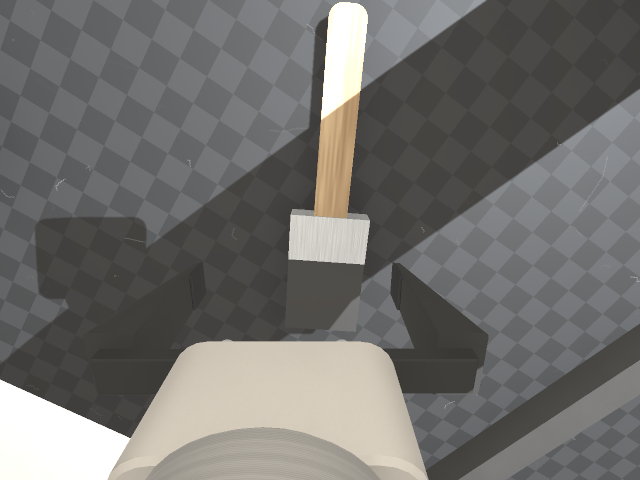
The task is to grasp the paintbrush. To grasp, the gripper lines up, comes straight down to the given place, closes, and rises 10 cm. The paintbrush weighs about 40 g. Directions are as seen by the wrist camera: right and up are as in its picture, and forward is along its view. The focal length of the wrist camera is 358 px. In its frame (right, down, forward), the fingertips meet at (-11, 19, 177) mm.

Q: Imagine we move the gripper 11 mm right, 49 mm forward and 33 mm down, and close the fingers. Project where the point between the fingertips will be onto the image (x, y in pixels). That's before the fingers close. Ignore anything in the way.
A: (320, 322)

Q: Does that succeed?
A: Yes

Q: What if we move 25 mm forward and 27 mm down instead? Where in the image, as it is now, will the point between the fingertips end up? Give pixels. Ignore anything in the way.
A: (300, 320)

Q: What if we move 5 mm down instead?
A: (298, 287)

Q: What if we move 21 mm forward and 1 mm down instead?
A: (300, 276)

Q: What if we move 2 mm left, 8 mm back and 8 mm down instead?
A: (293, 297)
